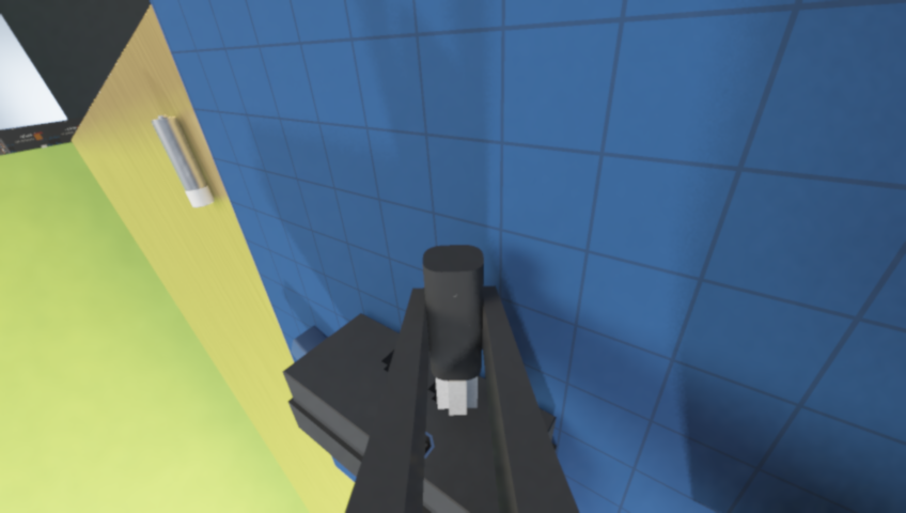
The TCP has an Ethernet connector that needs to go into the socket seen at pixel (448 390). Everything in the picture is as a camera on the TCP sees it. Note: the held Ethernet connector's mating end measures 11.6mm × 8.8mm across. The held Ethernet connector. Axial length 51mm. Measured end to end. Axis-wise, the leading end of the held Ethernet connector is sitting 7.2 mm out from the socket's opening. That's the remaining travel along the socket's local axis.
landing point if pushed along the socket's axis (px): (457, 413)
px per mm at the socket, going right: 3.0
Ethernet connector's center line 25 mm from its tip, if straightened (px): (455, 339)
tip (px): (457, 399)
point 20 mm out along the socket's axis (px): (446, 348)
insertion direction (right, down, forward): [0.03, 0.84, 0.54]
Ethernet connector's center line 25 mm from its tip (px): (455, 339)
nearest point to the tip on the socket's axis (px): (447, 376)
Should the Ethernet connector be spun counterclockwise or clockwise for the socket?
Clockwise
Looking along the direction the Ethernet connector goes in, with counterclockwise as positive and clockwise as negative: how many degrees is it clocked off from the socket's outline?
36°
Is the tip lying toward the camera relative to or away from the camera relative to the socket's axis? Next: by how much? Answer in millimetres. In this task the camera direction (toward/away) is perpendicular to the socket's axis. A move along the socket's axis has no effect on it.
toward, 9 mm
